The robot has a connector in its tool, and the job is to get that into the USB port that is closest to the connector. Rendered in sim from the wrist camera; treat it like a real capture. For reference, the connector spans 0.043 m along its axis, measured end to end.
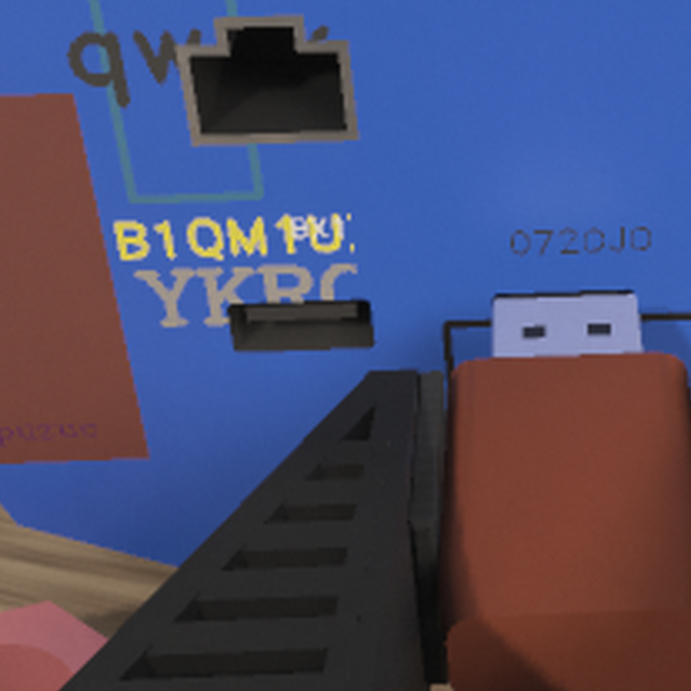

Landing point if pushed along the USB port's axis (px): [564, 280]
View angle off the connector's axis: 31 degrees
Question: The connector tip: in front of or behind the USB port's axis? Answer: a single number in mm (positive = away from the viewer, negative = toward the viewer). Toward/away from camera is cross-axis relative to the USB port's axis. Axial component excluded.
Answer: -3.6
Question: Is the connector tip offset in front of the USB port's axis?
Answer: Yes
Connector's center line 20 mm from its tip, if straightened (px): [571, 455]
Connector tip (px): [565, 318]
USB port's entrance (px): [563, 316]
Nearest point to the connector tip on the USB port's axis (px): [565, 354]
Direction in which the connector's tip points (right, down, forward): [-0.04, -0.60, 0.80]
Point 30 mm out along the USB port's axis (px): [572, 523]
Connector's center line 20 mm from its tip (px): [571, 455]
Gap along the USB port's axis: 6.3 mm
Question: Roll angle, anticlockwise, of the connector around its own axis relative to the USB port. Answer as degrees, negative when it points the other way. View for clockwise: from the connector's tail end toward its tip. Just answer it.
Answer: 0
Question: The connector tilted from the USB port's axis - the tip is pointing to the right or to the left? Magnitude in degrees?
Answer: 0 degrees
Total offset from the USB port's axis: 3.6 mm
